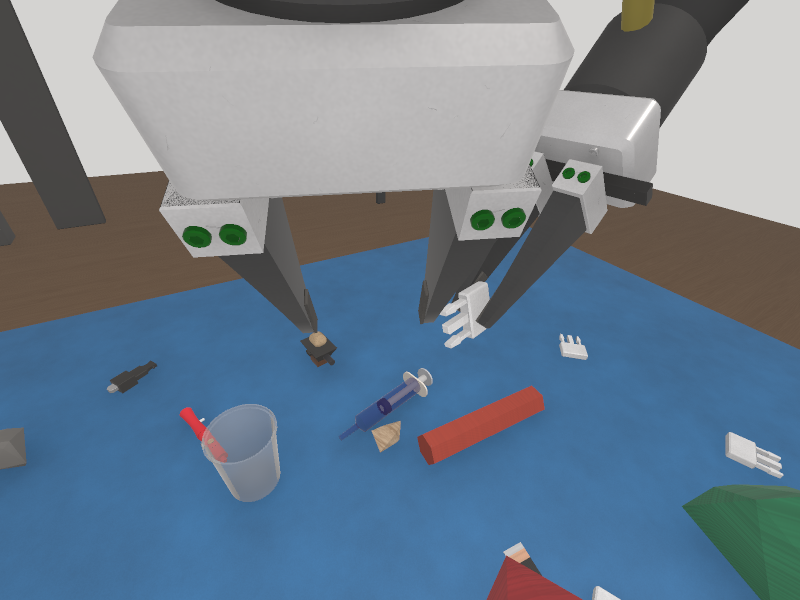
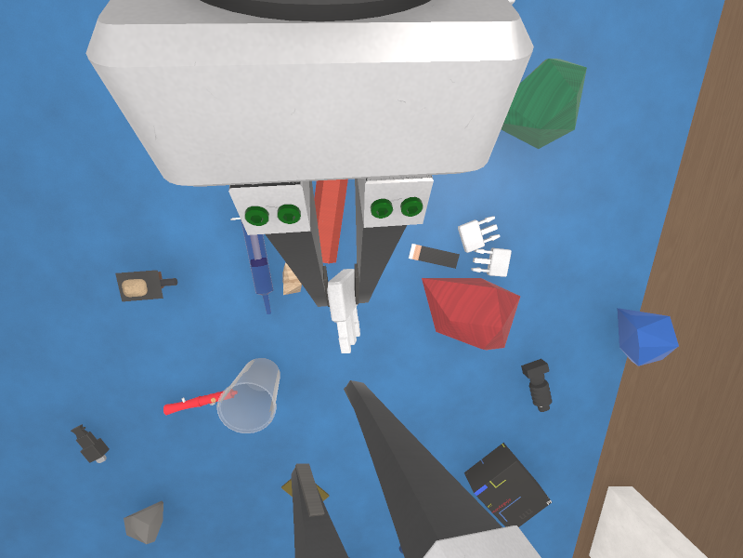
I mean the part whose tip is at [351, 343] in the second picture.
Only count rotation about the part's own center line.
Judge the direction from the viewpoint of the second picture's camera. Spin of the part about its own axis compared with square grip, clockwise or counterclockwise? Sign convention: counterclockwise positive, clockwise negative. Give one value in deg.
-18
